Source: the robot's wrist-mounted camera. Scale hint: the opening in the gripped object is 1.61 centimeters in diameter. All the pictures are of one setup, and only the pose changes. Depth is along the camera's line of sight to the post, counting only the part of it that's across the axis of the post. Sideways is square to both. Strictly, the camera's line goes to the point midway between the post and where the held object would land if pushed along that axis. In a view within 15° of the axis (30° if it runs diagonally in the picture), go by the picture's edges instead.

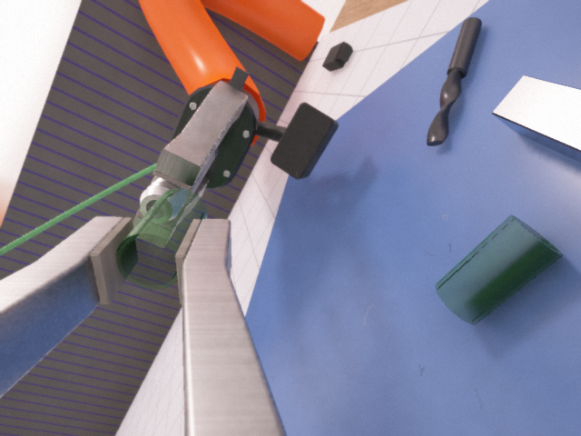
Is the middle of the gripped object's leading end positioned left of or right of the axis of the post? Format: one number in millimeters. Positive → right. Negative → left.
+10.7
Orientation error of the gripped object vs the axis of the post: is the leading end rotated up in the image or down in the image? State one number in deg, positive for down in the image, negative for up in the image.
-1
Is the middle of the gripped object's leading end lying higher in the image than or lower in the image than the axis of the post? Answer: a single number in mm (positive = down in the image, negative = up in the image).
-0.2

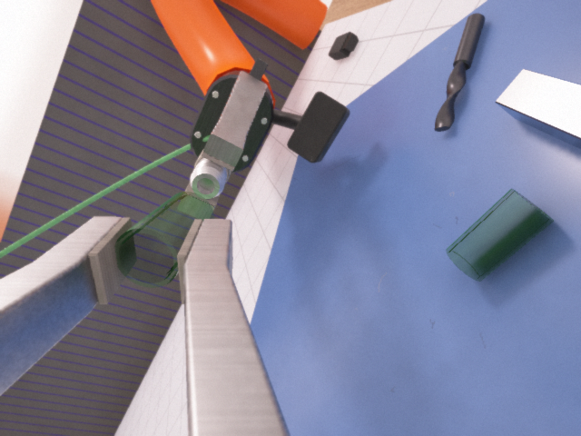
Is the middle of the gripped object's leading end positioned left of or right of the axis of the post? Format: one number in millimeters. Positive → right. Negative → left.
-1.1
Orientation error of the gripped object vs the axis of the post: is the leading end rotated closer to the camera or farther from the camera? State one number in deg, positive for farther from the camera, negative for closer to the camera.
+1
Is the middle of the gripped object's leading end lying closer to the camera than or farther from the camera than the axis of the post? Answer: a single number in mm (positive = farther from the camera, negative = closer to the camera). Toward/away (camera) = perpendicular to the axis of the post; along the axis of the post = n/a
+3.0

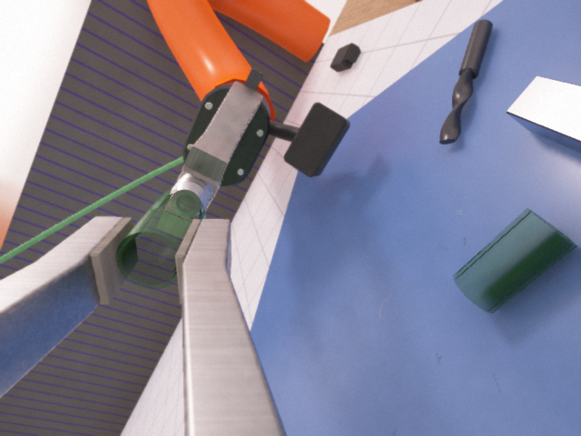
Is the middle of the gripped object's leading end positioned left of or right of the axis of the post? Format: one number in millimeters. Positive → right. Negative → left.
0.0
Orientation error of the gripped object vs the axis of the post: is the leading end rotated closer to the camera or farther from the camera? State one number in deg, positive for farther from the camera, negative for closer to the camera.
0
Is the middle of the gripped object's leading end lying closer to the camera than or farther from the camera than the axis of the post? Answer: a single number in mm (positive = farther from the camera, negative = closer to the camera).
0.0

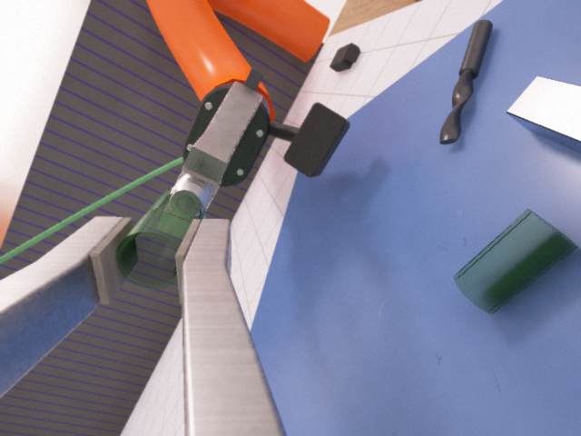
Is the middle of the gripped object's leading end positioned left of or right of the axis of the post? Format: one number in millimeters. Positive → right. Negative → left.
0.0
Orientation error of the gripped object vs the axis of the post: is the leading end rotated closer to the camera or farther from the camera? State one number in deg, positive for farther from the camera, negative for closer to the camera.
0
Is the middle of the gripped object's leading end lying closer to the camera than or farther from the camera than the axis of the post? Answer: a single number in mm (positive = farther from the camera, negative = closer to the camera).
-0.1

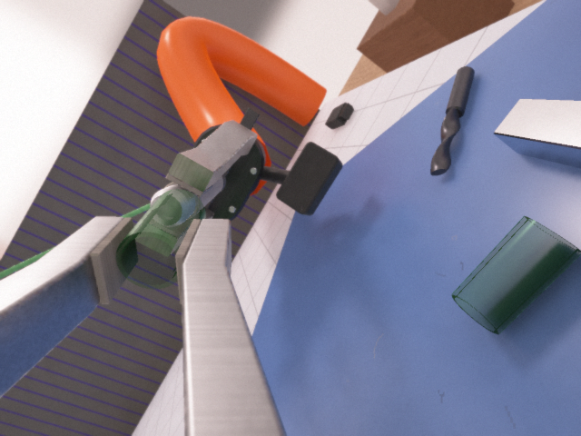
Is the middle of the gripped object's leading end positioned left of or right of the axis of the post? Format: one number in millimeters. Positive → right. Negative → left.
+6.0
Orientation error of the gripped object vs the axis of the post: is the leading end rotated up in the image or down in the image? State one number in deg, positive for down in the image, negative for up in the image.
-11
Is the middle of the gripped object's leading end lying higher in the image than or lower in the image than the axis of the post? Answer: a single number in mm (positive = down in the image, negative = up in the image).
+0.5

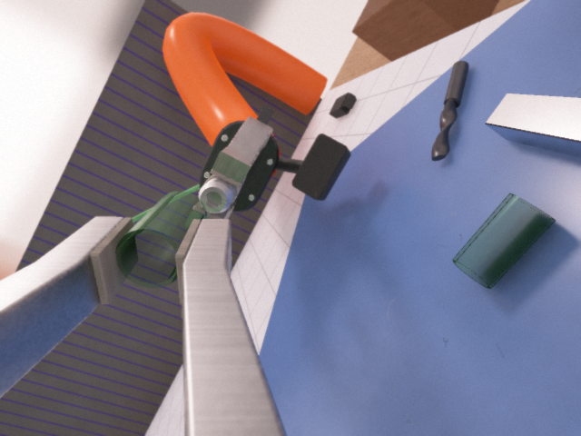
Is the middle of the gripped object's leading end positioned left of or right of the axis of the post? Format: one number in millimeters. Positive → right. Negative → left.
-7.3
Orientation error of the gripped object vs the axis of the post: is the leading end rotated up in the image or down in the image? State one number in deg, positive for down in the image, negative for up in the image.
-7
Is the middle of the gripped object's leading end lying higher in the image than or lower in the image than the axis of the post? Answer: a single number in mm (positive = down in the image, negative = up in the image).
-0.1

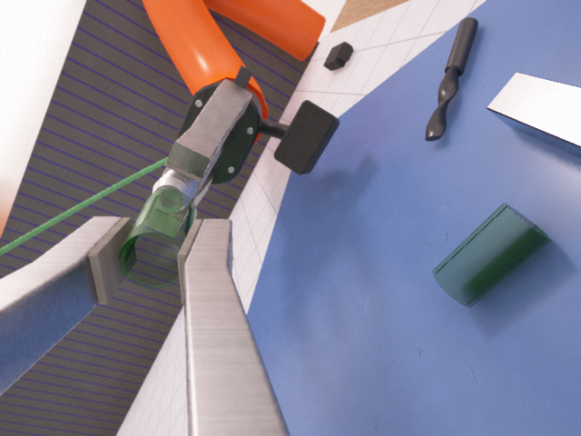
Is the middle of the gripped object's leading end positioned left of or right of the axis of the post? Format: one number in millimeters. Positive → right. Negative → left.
+3.9
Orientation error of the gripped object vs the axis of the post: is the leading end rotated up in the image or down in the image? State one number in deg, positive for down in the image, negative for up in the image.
-1
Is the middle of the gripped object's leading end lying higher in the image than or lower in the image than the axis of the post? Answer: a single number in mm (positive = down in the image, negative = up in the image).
+1.0

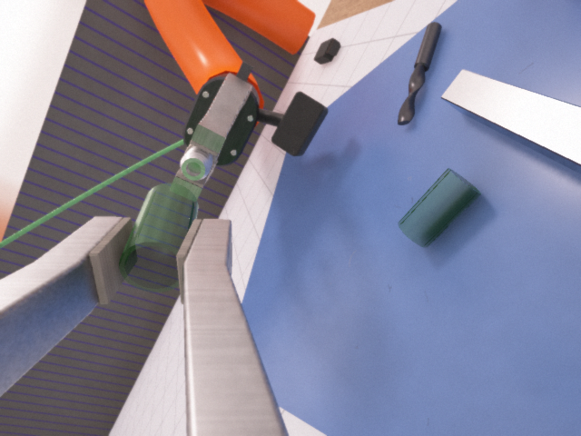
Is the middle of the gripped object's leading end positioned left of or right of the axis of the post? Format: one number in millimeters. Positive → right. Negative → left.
0.0
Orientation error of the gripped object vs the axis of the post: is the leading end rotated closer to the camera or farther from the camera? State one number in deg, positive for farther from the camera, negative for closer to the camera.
-4
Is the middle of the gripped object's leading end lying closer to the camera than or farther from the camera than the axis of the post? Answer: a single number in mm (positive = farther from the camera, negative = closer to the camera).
-3.5
